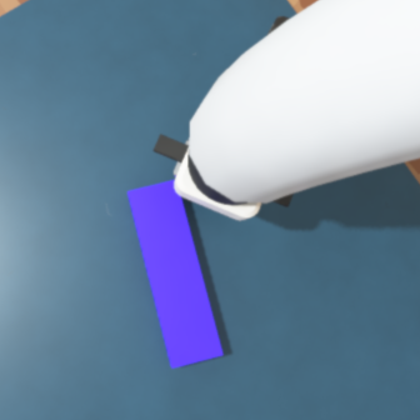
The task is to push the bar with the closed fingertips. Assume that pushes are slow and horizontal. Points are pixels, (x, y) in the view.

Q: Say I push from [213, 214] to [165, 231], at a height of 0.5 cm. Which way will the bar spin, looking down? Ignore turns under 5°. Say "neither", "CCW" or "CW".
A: CCW
